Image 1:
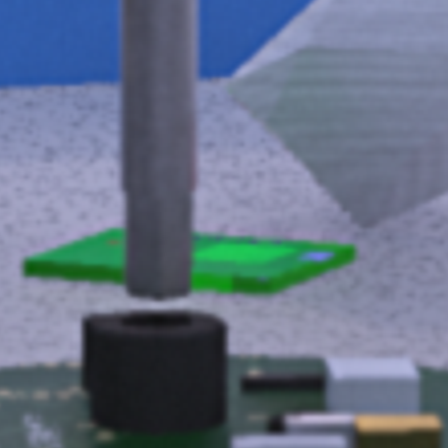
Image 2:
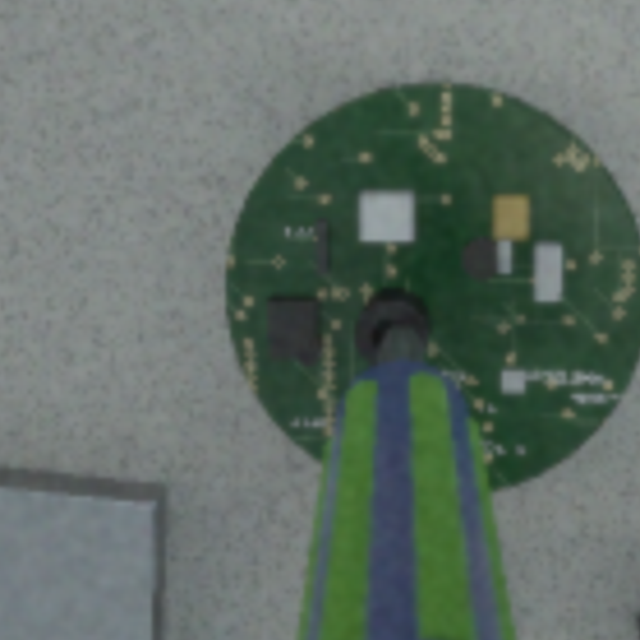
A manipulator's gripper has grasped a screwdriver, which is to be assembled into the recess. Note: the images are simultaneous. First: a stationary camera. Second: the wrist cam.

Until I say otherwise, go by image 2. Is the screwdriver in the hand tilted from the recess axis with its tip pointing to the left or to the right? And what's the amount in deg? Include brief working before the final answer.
Tip at [401, 343]
50 mm back along its center line: [403, 460]
If it were straight, that would be at [371, 462]
The difference has a component of 30.5 px to the right
At about 7.65 px/mm, that's 30.5 / 7.65 = 4.0 mm
Its tail end leans asin(4.0 / 50) = 5° that way, so its tip points to the left
So: Left, 5 degrees

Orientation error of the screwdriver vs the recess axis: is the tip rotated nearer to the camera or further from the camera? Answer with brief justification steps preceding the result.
If it were straight, the screwdriver would be seen about 19° from end-on
It's seen about 18° from end-on
Its tail end leans 19 - 18 = 1° nearer to the camera, so its tip points further from the camera
So: Further

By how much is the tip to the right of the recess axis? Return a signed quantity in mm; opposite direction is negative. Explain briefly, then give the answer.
Tip at [401, 343], recess at [390, 337]
Gap along the axis ≈ 3.1 mm
Pushed straight in, it lands at [402, 337]
Its miss has a component of 11.7 px to the right
Scale that way ≈ 5.74 px/mm
Offset = 11.7 / 5.74 = 2.0 mm
So: +2.0

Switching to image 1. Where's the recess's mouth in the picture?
[157, 321]

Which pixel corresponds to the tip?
[158, 292]

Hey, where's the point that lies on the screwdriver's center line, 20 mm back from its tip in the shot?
[159, 80]

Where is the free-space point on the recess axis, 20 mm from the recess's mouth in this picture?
[156, 107]

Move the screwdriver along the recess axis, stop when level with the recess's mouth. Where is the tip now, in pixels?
[158, 325]
